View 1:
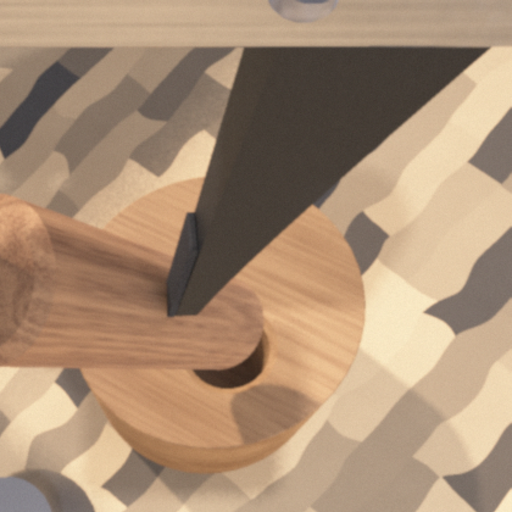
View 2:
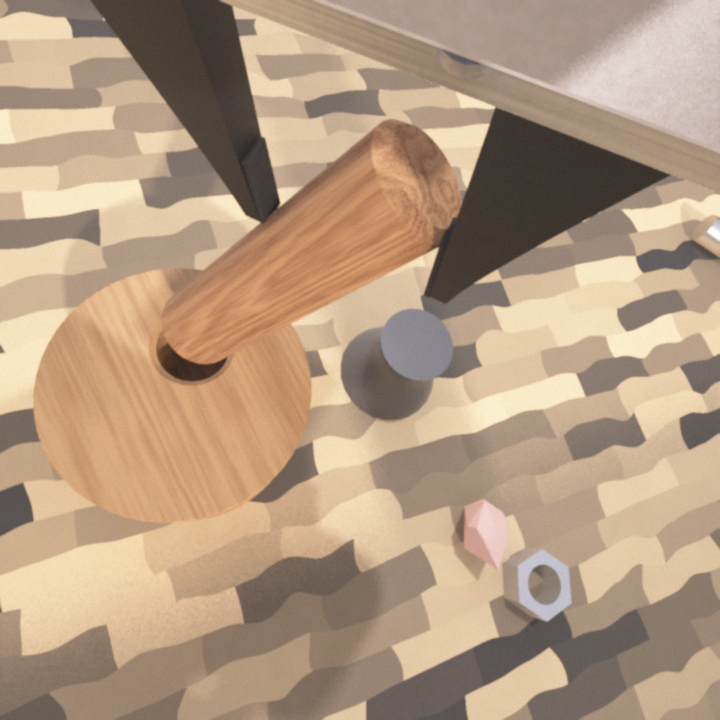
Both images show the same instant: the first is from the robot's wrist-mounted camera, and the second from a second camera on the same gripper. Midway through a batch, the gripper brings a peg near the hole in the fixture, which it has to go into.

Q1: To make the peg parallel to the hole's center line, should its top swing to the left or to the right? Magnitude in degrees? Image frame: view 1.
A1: right, 21°
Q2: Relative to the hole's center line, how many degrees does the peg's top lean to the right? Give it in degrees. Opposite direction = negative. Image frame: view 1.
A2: -21
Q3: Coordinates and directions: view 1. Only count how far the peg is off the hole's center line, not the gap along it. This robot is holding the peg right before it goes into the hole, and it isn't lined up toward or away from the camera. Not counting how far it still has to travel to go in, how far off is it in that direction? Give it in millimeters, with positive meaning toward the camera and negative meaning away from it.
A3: +1.3 mm
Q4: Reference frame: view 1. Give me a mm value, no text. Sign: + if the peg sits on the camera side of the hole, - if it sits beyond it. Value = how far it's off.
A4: 1.3
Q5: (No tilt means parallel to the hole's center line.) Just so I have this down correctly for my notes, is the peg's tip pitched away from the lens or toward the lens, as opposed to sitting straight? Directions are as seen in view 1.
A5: Away
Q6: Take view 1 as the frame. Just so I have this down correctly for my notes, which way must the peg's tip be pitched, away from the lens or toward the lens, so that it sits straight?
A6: Toward
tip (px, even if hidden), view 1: (221, 324)
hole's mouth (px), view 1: (228, 347)
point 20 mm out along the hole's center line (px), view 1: (234, 322)
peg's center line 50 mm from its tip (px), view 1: (126, 307)
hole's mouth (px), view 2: (192, 346)
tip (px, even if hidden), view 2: (197, 328)
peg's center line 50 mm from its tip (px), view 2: (292, 265)
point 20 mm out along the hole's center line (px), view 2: (186, 324)
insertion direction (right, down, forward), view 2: [-0.23, 0.29, 0.93]
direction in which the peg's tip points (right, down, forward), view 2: [-0.68, 0.24, 0.69]
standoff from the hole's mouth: 20.5 mm
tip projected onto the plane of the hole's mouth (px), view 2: (202, 349)
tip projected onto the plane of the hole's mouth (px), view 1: (216, 350)
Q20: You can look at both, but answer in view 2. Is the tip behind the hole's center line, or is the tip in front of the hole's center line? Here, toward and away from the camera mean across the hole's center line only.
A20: in front
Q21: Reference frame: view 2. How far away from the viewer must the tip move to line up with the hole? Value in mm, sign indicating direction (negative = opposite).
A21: +1.9
